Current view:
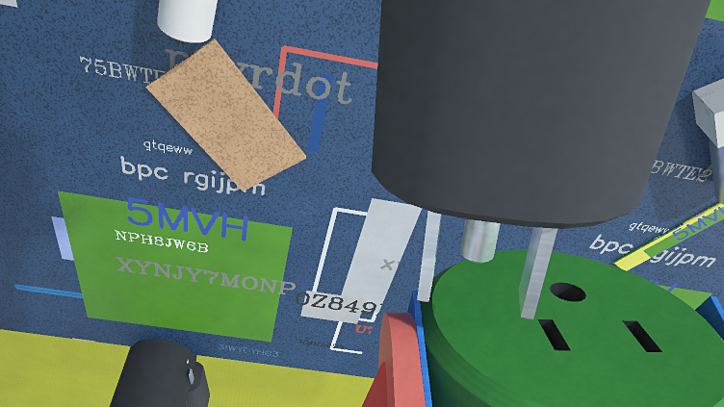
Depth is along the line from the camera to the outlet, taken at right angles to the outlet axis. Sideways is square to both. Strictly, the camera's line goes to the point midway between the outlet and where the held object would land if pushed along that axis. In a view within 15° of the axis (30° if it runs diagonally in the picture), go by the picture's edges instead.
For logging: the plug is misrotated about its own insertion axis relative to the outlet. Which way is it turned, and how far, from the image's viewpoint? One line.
clockwise 15 degrees
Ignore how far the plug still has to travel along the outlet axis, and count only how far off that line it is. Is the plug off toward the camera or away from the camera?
toward the camera
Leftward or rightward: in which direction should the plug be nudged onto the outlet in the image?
Rightward
